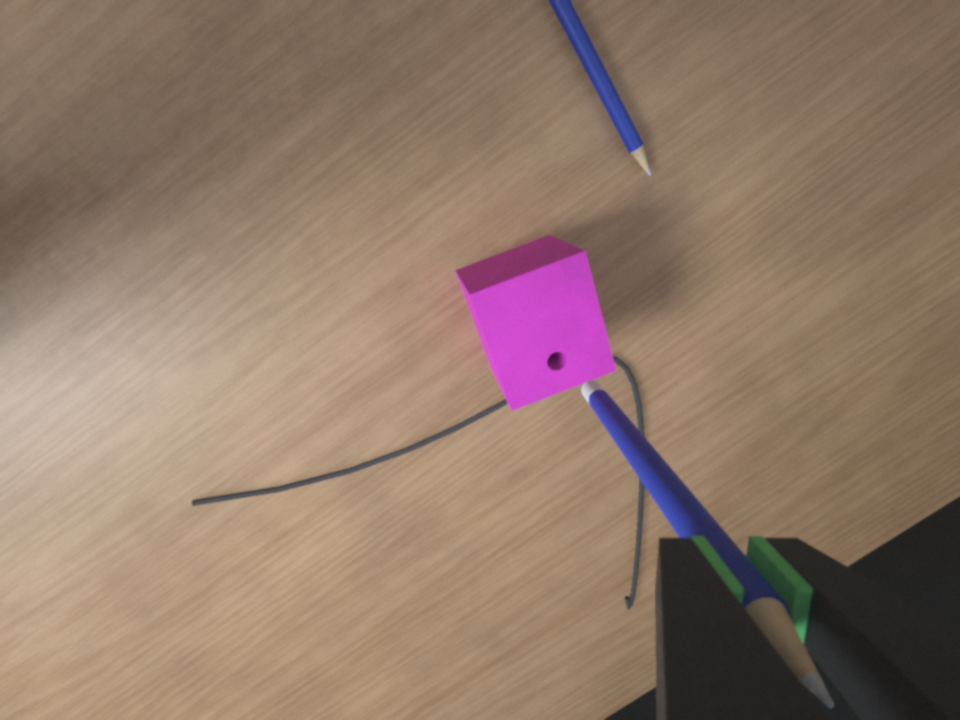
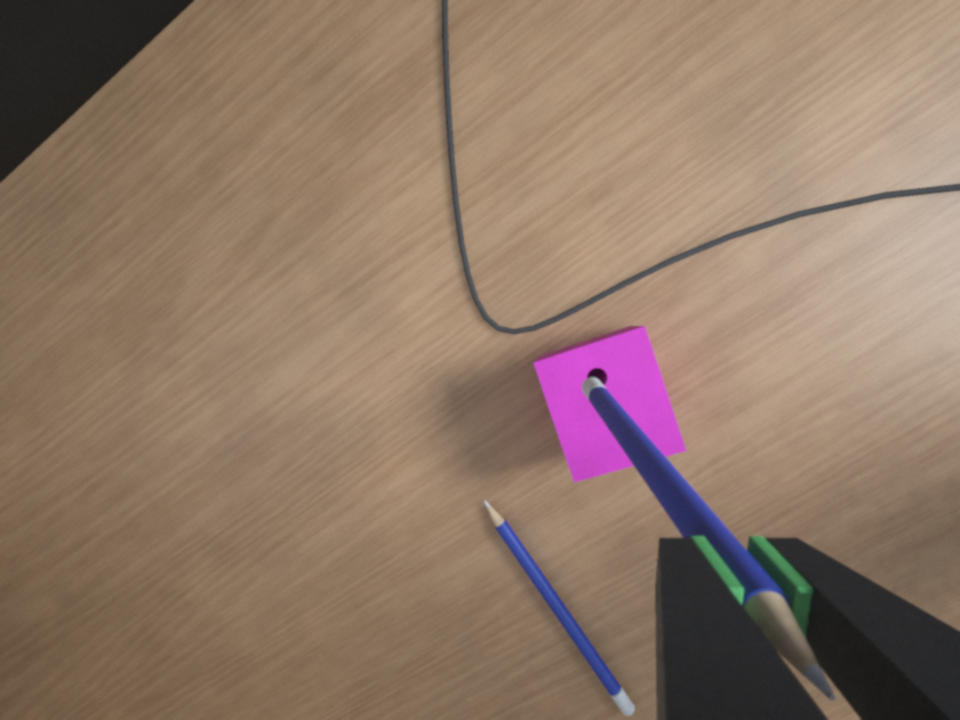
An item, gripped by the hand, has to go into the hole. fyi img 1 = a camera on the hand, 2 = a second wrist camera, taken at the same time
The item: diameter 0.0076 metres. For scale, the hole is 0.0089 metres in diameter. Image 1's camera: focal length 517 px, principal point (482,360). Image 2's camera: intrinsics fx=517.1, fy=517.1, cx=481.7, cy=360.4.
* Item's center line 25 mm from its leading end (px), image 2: (606,405)
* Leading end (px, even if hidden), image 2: (590,386)

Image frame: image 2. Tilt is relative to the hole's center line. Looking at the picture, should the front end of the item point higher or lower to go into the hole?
lower
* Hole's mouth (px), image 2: (597,377)
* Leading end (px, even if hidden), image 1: (590,388)
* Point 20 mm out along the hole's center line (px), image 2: (600,382)
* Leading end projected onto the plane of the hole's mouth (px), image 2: (587,377)
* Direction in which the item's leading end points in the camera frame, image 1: [0.00, -0.22, 0.98]
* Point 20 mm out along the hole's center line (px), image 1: (571,378)
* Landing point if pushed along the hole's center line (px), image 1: (565,360)
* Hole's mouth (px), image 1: (556,361)

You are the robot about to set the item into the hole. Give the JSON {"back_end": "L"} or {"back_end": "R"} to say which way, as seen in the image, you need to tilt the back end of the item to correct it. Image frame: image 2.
{"back_end": "L"}

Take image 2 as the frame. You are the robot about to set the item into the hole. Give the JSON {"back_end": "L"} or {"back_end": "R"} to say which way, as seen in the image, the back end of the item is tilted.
{"back_end": "R"}

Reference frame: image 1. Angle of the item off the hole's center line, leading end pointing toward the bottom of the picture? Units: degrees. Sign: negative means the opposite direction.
8

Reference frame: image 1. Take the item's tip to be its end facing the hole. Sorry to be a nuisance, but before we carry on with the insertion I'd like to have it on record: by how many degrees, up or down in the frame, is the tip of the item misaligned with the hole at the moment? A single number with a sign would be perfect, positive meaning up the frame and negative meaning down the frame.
-8°
